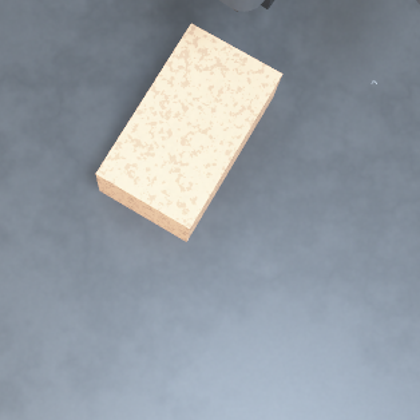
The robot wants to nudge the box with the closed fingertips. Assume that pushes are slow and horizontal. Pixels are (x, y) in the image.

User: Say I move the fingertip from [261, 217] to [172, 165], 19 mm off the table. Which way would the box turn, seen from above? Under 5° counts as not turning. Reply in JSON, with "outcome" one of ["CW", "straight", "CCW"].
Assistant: {"outcome": "CW"}
